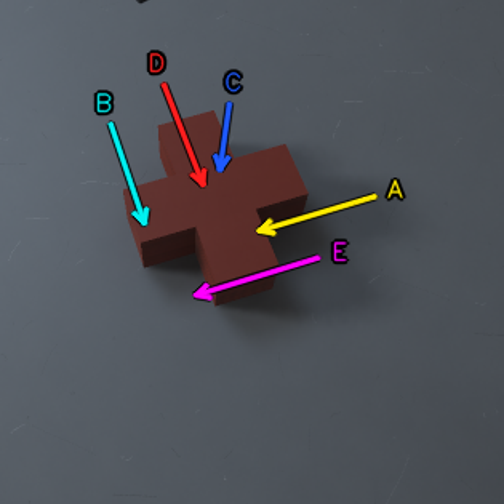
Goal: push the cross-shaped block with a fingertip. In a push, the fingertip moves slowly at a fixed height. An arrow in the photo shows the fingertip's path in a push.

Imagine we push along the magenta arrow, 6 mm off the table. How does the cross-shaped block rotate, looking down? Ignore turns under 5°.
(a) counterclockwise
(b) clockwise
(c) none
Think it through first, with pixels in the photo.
The push goes from [318, 257] to [196, 295].
In the photo, it goes mostly left.
The center of mass is at [214, 206]. Projected to the push's height, it's at [213, 213].
The push's line passes below the center of mass.
Pushing left, below the center of mass, turns it clockwise.
Answer: b
